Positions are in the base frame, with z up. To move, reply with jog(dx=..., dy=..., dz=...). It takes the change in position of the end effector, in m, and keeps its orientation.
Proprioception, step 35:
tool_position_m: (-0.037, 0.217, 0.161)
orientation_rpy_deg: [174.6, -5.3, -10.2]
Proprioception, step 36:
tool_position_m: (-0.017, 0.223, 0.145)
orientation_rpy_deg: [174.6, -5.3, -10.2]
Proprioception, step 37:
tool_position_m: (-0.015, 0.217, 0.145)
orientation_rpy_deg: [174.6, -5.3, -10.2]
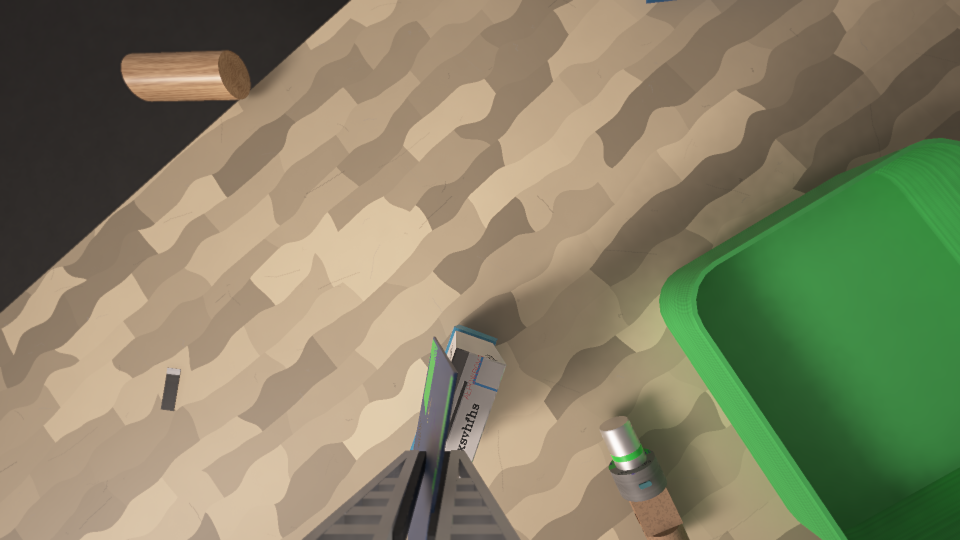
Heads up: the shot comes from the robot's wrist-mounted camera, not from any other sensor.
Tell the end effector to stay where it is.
jog(dx=0.000, dy=0.000, dz=0.000)
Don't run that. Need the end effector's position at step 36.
(-0.017, 0.223, 0.145)
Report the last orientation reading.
[174.6, -5.3, -10.2]
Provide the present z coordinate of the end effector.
0.145 m
